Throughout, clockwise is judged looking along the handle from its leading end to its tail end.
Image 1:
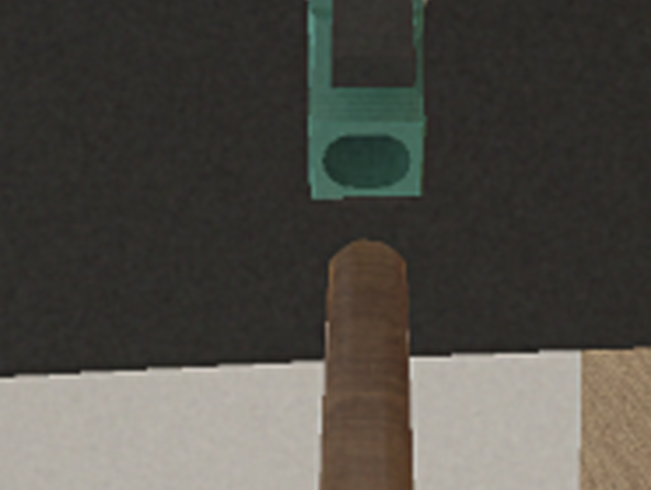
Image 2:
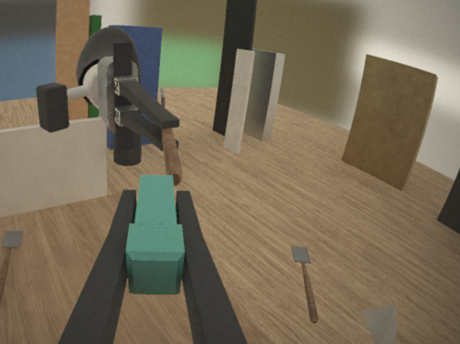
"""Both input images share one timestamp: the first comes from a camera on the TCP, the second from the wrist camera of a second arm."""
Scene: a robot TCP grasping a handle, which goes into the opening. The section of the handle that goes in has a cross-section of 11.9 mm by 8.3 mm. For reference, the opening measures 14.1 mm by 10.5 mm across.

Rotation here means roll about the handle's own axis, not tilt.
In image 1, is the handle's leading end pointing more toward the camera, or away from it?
away
